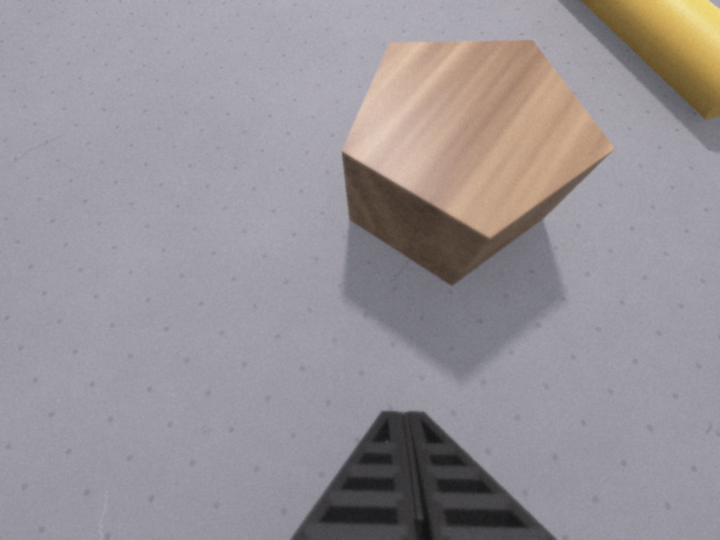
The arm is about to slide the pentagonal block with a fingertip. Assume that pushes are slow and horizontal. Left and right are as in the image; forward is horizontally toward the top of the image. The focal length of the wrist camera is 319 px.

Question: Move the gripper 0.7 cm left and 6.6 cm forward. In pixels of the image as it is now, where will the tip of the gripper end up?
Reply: [370, 200]

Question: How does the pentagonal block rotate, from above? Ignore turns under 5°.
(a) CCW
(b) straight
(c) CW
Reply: c

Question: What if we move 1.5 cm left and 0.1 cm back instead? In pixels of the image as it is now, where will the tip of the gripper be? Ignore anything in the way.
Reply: [343, 426]

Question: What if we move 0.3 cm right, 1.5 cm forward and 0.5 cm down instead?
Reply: [407, 362]

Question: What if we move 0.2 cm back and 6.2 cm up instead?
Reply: [485, 524]
